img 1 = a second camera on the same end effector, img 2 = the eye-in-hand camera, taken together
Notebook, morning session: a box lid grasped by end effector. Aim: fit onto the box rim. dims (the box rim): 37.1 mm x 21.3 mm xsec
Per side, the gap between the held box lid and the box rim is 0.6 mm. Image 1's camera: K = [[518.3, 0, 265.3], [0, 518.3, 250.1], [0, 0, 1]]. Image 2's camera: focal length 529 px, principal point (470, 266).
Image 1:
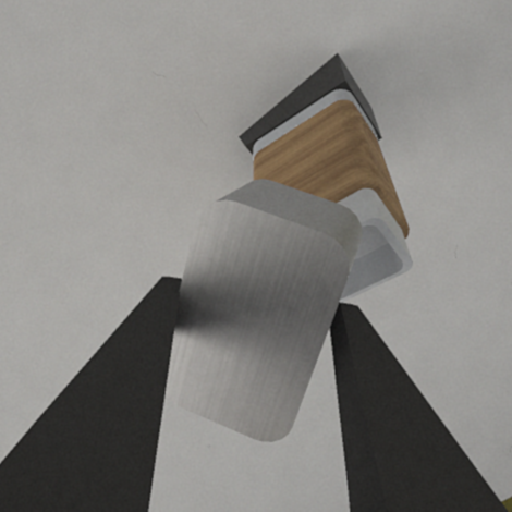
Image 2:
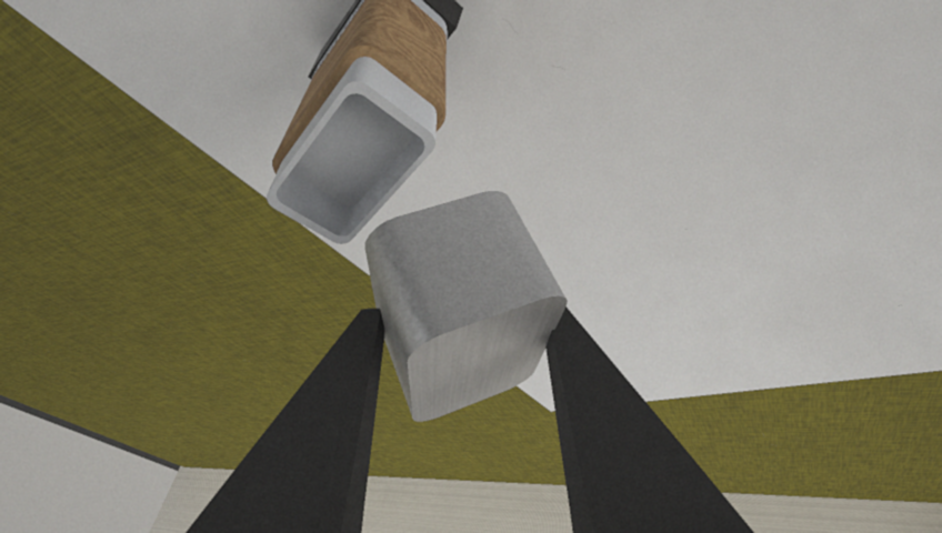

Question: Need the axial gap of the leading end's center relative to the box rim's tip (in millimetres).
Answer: 19.8

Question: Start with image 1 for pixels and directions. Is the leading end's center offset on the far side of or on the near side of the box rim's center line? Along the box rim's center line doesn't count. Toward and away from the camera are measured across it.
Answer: near side

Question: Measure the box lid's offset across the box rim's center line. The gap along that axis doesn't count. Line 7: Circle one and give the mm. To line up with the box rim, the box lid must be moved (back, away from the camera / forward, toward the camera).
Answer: Back, away from the camera, 17.0 mm

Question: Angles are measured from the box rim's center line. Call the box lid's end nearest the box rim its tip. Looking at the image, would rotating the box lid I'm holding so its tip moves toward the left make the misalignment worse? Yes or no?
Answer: No

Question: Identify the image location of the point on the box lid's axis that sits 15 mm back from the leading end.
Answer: (257, 313)

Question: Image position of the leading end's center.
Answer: (276, 285)

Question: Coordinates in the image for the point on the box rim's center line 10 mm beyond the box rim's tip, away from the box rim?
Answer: (339, 300)

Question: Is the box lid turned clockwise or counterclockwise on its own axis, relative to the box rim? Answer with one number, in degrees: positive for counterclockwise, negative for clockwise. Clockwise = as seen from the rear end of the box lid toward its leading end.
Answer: 41

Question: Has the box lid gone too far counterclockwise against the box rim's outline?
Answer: Yes

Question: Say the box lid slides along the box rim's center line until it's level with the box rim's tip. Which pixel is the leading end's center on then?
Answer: (274, 229)

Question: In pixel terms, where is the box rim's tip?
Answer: (334, 273)

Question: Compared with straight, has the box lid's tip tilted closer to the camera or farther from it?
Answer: Farther from the camera.

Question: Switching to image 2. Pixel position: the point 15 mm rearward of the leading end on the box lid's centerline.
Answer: (467, 334)

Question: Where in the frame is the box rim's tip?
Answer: (348, 172)

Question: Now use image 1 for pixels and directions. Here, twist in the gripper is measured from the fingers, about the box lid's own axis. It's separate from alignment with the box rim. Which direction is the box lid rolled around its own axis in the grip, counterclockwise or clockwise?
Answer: clockwise

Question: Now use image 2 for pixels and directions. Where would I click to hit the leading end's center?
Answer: (438, 269)

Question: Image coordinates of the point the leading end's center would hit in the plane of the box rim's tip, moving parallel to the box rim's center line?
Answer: (439, 212)

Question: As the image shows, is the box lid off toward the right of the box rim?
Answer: Yes

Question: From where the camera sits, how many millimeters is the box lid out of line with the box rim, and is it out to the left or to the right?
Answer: 20.9 mm, to the right
